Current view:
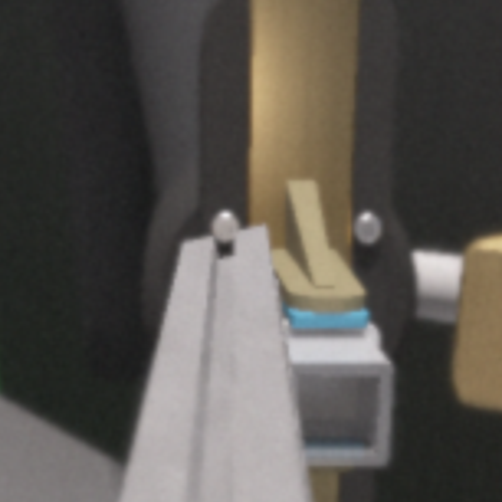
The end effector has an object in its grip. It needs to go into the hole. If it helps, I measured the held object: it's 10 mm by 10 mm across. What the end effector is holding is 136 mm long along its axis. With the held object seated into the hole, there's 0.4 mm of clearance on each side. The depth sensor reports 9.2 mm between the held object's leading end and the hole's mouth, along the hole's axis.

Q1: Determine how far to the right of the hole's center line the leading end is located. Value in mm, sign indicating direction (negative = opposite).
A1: -14.4
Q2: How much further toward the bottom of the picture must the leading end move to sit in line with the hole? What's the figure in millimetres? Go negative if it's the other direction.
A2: 19.6
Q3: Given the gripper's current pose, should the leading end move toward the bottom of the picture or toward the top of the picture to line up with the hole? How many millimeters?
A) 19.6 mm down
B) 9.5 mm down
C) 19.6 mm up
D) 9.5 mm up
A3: A
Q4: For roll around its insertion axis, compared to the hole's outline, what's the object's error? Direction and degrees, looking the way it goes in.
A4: Counterclockwise 13°
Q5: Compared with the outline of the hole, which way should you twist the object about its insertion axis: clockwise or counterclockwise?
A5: Twist it clockwise.
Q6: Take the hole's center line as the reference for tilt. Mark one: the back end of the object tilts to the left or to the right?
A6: left
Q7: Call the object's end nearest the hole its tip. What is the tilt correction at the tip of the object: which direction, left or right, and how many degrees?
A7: Left, 3°
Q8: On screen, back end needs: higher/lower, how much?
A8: Higher, 2°
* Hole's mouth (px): [338, 414]
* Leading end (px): [233, 275]
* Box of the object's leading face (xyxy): [183, 224, 282, 324]
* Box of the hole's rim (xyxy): [296, 374, 380, 454]
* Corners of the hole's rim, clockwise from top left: [299, 374], [380, 375], [376, 454], [296, 453]
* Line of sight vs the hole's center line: 16°
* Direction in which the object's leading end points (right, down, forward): [0.00, -0.38, 0.92]
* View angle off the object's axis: 10°
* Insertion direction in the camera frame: [-0.05, -0.35, 0.94]
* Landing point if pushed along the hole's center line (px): [229, 265]
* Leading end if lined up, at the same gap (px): [347, 432]
